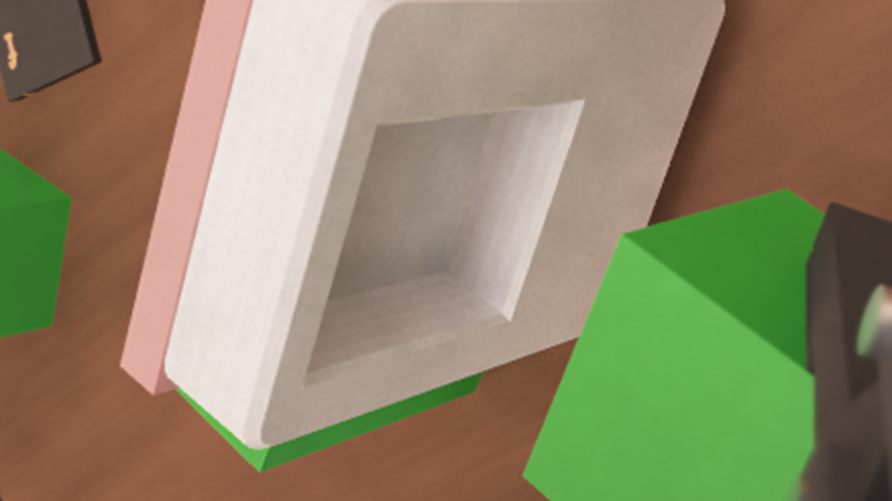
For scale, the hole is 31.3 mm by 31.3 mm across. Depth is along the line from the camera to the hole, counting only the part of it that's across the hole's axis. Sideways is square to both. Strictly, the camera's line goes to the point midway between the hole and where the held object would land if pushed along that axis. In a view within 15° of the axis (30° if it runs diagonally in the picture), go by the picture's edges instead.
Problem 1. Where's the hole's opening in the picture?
[452, 234]
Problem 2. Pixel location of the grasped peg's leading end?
[662, 324]
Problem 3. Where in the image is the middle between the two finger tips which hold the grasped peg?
[835, 412]
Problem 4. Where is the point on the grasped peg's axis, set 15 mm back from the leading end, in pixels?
[763, 401]
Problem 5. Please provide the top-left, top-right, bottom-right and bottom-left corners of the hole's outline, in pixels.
[382, 130], [578, 106], [507, 316], [311, 378]
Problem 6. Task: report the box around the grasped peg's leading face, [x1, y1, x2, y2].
[522, 188, 787, 476]
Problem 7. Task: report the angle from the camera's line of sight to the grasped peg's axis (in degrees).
66
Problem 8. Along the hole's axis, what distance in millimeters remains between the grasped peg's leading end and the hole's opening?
28.6 mm
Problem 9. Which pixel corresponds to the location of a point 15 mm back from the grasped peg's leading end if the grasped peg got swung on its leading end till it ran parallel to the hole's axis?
[766, 395]
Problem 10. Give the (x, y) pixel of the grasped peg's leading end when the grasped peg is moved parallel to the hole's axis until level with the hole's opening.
[483, 202]
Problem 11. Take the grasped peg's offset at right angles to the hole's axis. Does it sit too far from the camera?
Yes.
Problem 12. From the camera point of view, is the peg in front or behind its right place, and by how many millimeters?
Behind, 1.2 mm
